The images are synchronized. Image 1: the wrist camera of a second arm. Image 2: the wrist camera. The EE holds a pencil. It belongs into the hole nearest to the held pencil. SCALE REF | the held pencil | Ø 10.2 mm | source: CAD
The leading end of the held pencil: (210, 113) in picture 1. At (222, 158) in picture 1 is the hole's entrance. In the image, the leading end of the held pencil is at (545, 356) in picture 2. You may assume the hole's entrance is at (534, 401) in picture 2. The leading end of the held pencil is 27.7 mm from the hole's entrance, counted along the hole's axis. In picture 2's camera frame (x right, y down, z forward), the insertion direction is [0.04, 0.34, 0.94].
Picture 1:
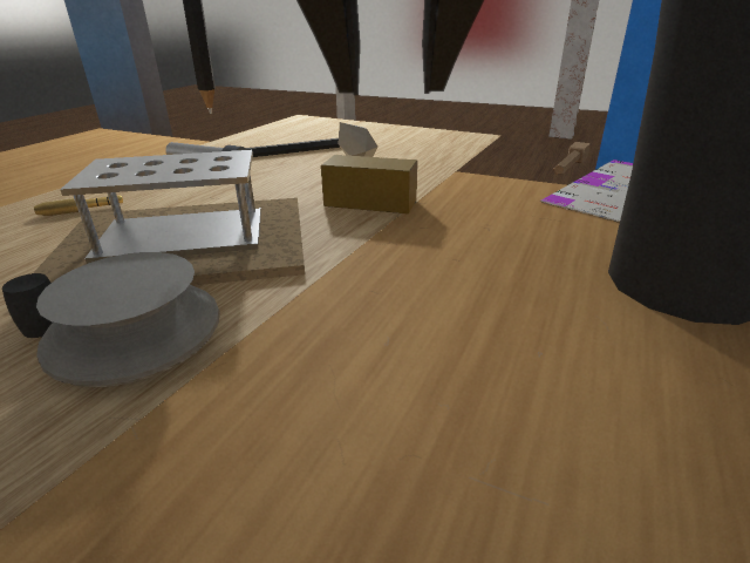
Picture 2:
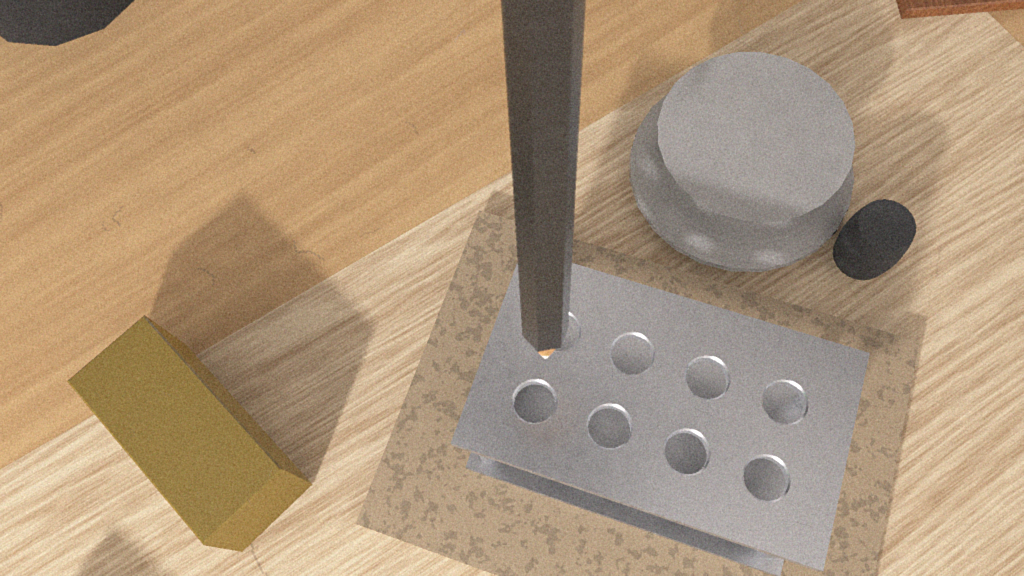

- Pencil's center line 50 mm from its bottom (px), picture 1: (194, 15)
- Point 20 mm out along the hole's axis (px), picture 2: (533, 382)
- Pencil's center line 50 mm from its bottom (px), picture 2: (545, 247)
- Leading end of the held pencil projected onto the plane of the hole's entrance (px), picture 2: (546, 385)
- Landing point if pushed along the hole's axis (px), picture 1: (219, 161)

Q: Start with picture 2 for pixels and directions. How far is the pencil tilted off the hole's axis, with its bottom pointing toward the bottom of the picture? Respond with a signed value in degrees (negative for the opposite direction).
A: 7

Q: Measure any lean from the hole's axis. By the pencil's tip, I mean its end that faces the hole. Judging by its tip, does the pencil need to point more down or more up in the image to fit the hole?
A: up

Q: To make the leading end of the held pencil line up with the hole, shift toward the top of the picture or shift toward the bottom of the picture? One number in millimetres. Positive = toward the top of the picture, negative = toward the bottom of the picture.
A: -4.3

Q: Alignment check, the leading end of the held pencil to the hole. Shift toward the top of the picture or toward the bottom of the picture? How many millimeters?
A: Down, 4.3 mm
